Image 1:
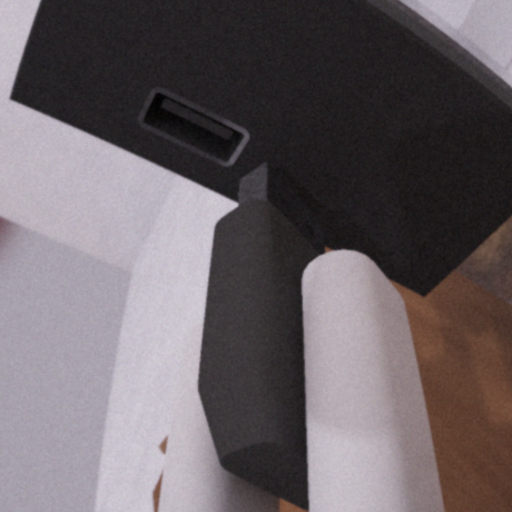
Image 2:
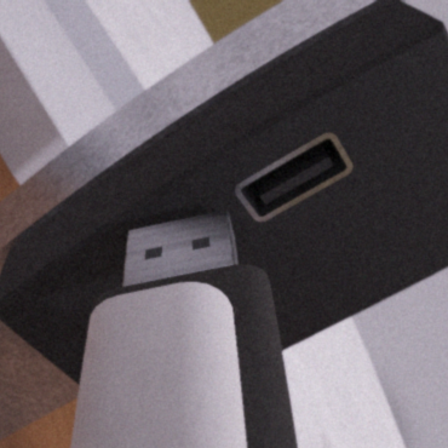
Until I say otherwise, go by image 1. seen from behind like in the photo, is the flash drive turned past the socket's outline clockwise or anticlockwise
clockwise

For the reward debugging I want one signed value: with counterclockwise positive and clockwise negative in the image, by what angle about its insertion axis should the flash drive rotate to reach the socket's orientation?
22°

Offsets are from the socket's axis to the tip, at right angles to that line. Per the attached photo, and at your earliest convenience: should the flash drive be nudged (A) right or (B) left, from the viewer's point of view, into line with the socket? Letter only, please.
B

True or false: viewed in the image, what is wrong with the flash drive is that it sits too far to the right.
True

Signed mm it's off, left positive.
-12.8 mm

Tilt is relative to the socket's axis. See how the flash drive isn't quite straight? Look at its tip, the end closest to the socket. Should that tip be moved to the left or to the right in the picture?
Right

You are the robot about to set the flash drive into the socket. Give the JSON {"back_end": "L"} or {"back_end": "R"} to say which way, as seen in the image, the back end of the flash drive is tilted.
{"back_end": "R"}

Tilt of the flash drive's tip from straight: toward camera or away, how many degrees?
Away, 2°

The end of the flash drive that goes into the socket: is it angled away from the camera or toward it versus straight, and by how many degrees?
Away from the camera, 2°

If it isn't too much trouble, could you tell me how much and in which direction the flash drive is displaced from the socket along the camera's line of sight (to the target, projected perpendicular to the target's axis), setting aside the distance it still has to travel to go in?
7.1 mm away from the camera

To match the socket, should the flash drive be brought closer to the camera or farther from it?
Closer

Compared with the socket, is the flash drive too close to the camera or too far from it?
Too far
